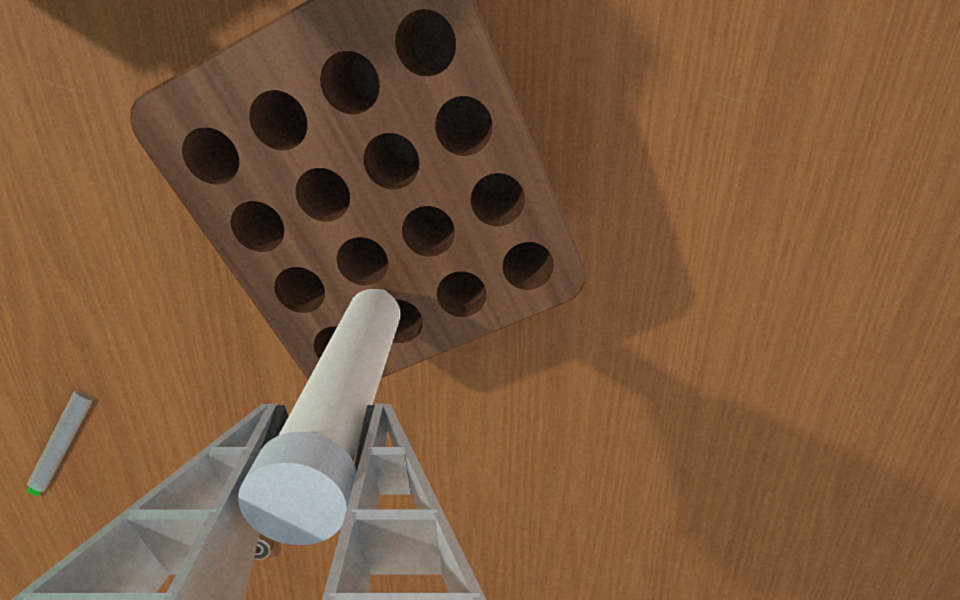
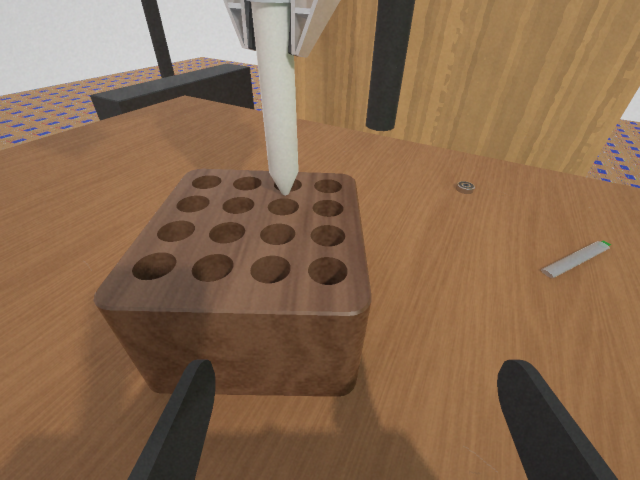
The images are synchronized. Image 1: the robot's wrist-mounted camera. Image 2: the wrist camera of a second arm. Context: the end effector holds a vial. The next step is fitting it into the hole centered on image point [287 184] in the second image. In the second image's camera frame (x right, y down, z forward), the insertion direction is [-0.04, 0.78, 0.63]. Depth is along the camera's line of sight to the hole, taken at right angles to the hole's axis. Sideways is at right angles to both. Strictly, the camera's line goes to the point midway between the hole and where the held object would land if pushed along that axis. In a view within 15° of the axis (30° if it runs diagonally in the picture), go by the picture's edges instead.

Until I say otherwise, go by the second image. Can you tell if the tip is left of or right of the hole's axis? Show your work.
Tip at (285, 193), hole at (287, 184)
Gap along the axis ≈ 0.6 mm
Pushed straight in, it lands at (285, 194)
Its miss has a component of 2.9 px left
Scale that way ≈ 1.85 px/mm
Offset = 2.9 / 1.85 = 1.6 mm
Answer: left
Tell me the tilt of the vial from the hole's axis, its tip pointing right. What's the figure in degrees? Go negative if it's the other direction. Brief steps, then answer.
Tip at (285, 193)
50 mm back along its center line: (278, 93)
If it were straight, that would be at (279, 92)
The difference has a component of 1.7 px left
At about 2.35 px/mm, that's 1.7 / 2.35 = 0.7 mm
Its rear end leans asin(0.7 / 50) = 1° that way, so its tip points right
Answer: 1
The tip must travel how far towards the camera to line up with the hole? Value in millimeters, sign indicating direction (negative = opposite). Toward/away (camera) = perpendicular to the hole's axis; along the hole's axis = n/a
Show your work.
The second image: tip at (285, 193), hole at (287, 184)
The first image: tip at (382, 294), hole at (398, 321)
Let g be the gap along the axis, d the offset away from the second image's camera, and s the offset to the right in the second image
s ≈ -1.6 mm
In the second image it looks -4.5 mm out along the axis: 0.88 g + 0.48 d = -4.5
In the first image it looks -7.0 mm across the axis (right is positive): 0.77 d - 0.63 s = -7.0
Solving: g = 0.6 mm, d = -10.4 mm
Answer: -10.4
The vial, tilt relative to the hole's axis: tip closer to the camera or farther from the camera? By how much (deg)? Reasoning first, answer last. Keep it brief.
Tip at (285, 193)
50 mm back along its center line: (278, 93)
If it were straight, that would be at (279, 92)
The difference has a component of 0.7 px closer to the camera
At about 0.62 px/mm, that's 0.7 / 0.62 = 1.1 mm
Its rear end leans asin(1.1 / 50) = 1° that way, so its tip points farther from the camera
Answer: 1° farther
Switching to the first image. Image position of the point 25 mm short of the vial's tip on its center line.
(367, 330)
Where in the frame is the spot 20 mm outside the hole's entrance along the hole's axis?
(388, 353)
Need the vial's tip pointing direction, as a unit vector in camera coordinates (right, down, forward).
[0.00, -0.41, 0.91]
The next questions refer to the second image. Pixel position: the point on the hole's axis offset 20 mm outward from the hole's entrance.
(286, 150)
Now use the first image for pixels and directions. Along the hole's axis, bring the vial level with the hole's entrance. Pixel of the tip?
(382, 294)
